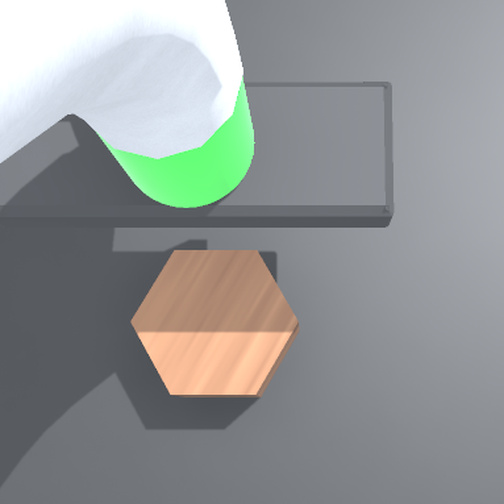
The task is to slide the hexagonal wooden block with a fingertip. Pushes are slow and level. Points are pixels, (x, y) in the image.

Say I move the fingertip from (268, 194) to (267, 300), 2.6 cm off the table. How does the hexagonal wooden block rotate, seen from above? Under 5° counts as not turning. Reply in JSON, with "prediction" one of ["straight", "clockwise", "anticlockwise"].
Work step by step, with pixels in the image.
In the image, it goes mostly down.
The center of mass is at (219, 326).
The push's line passes right of the center of mass.
Pushing down, right of the center of mass, turns it clockwise.
Answer: {"prediction": "clockwise"}
